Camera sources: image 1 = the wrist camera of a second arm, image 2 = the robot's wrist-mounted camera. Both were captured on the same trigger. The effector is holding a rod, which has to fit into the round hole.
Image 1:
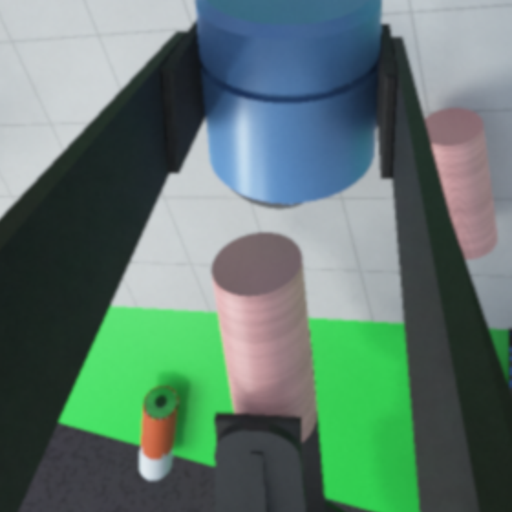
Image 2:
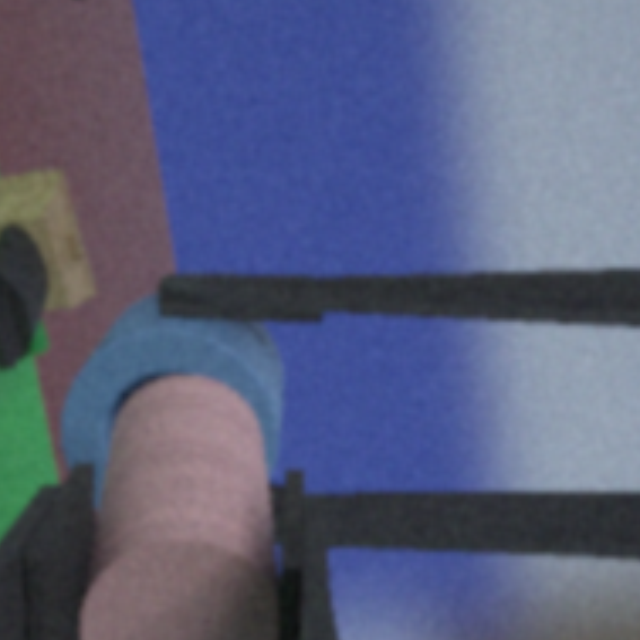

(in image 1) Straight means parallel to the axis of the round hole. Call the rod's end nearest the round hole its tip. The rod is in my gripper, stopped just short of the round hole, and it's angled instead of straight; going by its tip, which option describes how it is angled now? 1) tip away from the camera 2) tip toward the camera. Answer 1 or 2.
1

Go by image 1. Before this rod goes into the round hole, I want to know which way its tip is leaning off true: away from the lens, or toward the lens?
Away from the lens

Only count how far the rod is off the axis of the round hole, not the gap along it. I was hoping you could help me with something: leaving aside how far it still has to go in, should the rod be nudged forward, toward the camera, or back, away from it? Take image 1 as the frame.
back

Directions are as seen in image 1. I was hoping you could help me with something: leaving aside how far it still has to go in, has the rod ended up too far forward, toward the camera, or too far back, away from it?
forward

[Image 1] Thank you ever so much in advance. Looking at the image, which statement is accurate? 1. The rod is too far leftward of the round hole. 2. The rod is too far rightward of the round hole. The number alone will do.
1

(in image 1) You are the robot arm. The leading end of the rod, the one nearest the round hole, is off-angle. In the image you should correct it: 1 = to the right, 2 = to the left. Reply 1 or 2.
1
